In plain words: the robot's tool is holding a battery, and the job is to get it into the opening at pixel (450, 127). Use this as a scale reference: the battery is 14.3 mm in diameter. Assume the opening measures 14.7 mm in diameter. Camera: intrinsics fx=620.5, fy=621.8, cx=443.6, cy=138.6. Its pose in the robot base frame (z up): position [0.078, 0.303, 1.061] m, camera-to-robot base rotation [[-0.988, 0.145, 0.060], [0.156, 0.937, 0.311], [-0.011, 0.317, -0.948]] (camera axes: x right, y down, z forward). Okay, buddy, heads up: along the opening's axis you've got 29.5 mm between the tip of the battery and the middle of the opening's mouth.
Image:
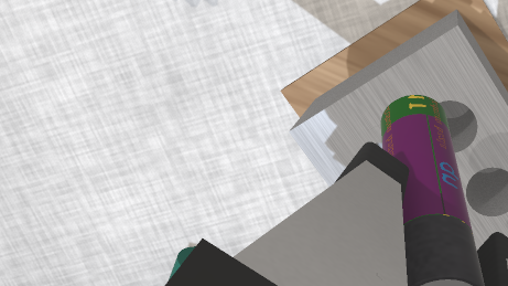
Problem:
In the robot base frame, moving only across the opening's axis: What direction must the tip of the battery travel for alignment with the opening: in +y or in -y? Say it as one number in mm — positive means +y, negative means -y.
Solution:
12

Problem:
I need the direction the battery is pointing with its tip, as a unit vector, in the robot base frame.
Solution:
[0.09, -0.33, -0.94]

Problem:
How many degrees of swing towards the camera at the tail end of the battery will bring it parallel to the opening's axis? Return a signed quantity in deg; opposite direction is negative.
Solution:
17

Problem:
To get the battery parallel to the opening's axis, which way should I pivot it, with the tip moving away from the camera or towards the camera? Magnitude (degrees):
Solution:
17 degrees away

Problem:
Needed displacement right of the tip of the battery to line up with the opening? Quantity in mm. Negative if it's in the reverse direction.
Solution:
9

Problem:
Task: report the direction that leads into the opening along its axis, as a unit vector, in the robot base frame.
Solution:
[0.00, 0.00, -1.00]

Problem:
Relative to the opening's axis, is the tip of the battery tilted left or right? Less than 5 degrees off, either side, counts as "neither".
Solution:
Left

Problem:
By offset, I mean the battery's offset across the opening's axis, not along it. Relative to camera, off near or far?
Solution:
Near

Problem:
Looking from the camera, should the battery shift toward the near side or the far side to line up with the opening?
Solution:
Far side
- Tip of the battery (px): (413, 121)
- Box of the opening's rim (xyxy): [422, 100, 477, 153]
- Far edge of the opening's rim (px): (447, 153)
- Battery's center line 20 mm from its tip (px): (422, 181)
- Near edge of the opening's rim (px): (452, 100)
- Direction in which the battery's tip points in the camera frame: [-0.12, -0.59, 0.80]
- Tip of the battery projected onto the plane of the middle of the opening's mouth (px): (420, 88)
